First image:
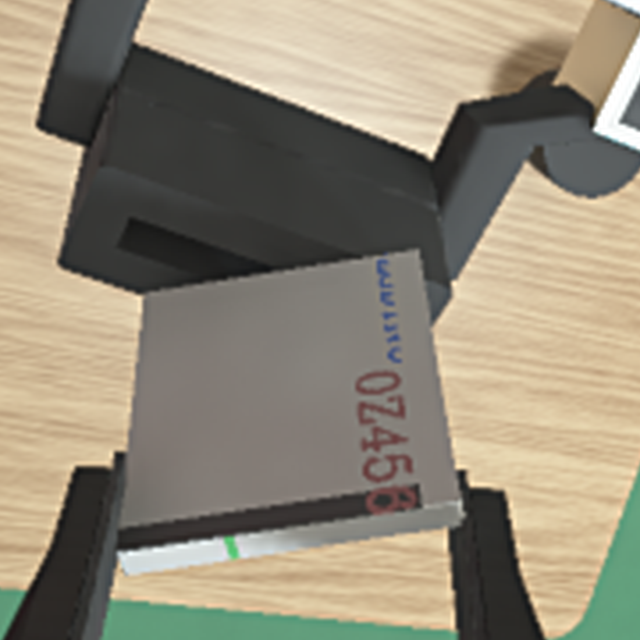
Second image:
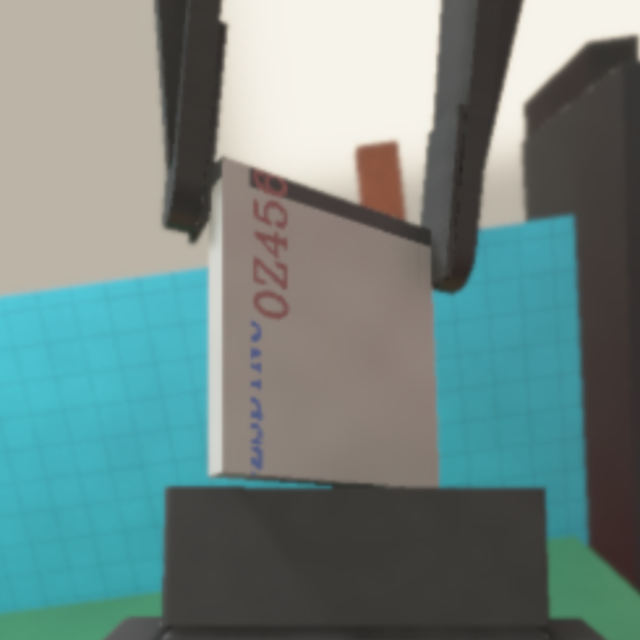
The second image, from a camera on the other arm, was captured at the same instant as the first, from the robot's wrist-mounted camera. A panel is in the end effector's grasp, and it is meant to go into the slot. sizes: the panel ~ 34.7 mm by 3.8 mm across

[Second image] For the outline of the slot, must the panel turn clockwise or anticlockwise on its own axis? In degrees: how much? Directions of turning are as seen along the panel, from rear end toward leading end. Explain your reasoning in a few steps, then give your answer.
Across its leading end, its midline runs from [215, 475] to [430, 492]
Matched to the slot, that would run from [203, 486] to [463, 482]
So it's rolled about 35° anticlockwise
Answer: Clockwise, 35°
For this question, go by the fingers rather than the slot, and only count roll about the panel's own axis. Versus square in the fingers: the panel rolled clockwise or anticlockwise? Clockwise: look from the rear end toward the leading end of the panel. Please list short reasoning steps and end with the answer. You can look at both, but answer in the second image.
Across its leading end, its midline runs from [215, 475] to [430, 492]
Square in the fingers, that would run from [204, 479] to [446, 488]
So it's rolled about 13° anticlockwise
Answer: Anticlockwise
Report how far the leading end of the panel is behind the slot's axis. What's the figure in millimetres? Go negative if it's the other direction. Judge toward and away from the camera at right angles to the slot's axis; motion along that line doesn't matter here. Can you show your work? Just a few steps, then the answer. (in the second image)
The second image: leading end at [333, 484], slot at [353, 494]
The first image: leading end at [283, 282], slot at [258, 279]
Let g be the gap along the axis, d the offset away from the second image's camera, and s the offset to the right in the second image
s ≈ -2.7 mm
In the second image it looks 1.3 mm out along the axis: 0.99 g - 0.12 d = 1.3
In the first image it looks 0.3 mm out along the axis: 0.62 g + 0.72 d - 0.31 s = 0.3
Solving: g = 1.1 mm, d = -1.7 mm
Answer: -1.7
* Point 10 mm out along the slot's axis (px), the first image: [256, 331]
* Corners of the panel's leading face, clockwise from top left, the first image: [143, 292], [418, 248], [422, 272], [151, 314]
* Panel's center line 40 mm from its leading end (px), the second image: [328, 202]
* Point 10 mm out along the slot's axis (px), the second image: [353, 422]
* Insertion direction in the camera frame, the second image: [0.00, 0.99, -0.11]
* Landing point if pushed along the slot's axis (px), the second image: [333, 493]
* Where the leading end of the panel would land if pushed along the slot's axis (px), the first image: [283, 276]
